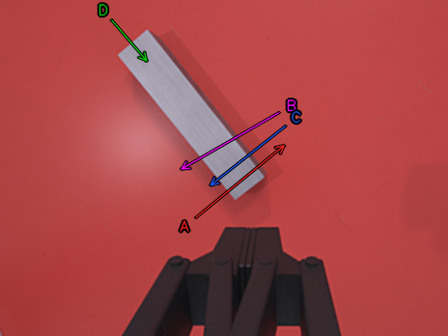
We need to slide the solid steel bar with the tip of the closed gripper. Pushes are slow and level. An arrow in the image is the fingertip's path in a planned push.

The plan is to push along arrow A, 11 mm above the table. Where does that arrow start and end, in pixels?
From (195, 217) to (283, 145)

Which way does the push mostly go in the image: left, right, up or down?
right

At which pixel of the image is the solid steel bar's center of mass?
(196, 117)

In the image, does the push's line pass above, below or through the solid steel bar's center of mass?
Below it

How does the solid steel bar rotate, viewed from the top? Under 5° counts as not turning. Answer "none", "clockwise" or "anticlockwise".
anticlockwise
